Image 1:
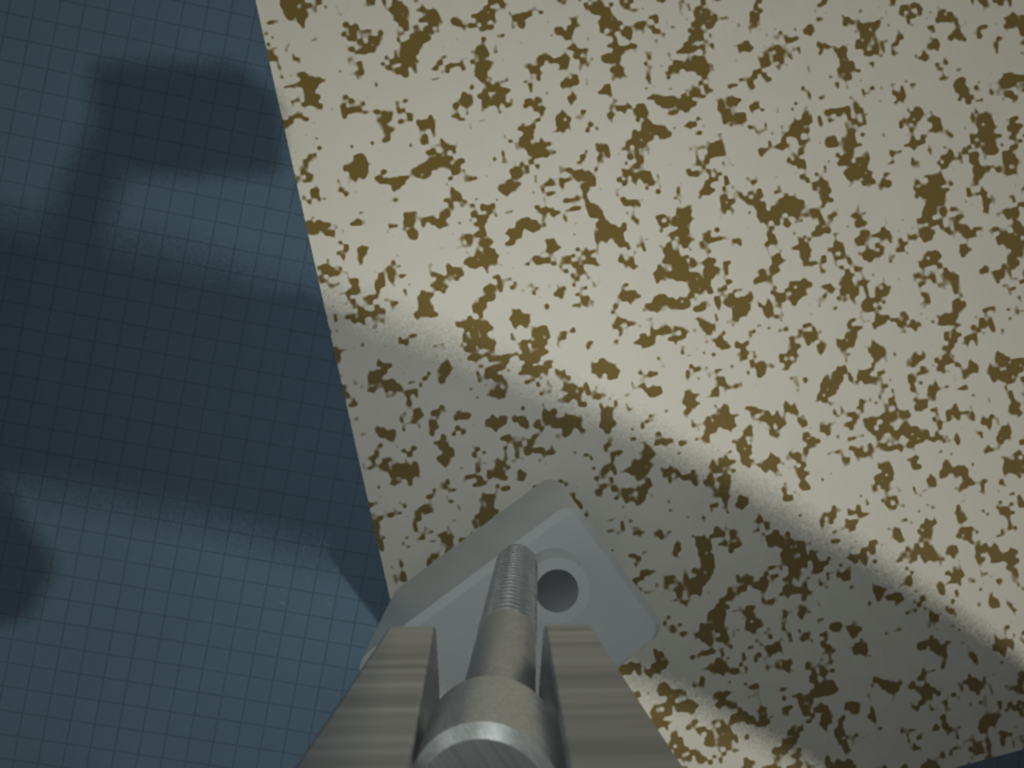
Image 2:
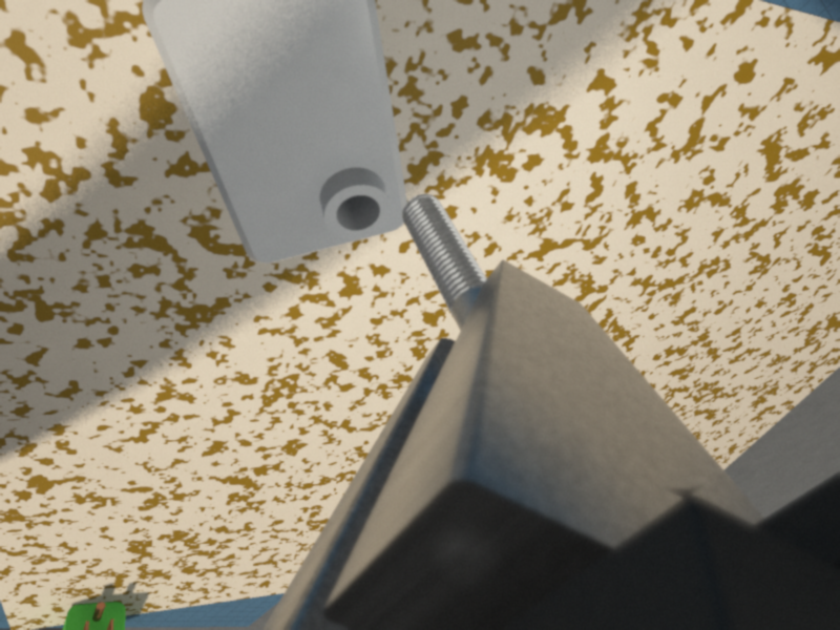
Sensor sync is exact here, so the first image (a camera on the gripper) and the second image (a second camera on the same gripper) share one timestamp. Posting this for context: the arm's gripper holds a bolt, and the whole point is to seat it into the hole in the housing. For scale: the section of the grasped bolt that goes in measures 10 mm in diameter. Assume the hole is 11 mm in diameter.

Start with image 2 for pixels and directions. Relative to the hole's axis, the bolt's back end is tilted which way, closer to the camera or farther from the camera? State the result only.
closer
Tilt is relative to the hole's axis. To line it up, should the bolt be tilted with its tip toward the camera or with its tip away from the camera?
Tilt it 3.8° with its tip toward the camera.
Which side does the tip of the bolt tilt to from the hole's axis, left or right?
left
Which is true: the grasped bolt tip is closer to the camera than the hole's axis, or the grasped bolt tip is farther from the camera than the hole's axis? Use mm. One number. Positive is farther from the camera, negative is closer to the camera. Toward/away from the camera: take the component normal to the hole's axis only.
-1
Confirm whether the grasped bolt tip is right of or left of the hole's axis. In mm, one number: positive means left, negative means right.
-15
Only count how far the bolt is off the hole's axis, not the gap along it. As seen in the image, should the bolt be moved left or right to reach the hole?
Left
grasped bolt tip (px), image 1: (516, 564)
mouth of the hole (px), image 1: (557, 590)
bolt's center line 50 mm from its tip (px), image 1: (498, 697)
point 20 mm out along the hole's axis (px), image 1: (570, 630)
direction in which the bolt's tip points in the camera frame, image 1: [0.06, 0.01, 1.00]
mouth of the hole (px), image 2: (358, 213)
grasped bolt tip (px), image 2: (421, 210)
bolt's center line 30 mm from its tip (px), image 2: (465, 290)
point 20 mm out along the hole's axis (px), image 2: (375, 268)
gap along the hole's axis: 8 mm
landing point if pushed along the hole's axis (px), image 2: (412, 190)
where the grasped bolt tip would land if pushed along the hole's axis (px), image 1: (515, 552)
